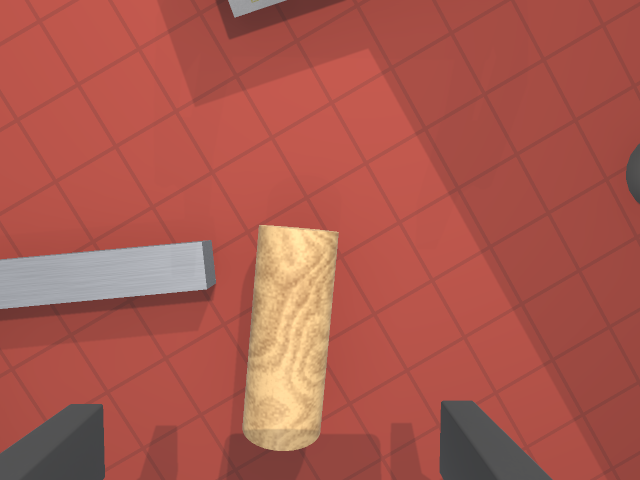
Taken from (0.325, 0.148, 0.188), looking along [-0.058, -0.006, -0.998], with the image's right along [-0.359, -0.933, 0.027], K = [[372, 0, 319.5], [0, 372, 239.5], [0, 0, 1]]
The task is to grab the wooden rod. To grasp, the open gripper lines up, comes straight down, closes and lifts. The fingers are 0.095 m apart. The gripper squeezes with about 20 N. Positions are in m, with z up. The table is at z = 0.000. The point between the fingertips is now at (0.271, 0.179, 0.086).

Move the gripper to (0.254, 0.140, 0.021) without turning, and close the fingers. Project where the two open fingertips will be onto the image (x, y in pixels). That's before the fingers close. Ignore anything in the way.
(276, 359) and (481, 357)

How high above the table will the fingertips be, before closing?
0.021 m

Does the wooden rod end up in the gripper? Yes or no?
No
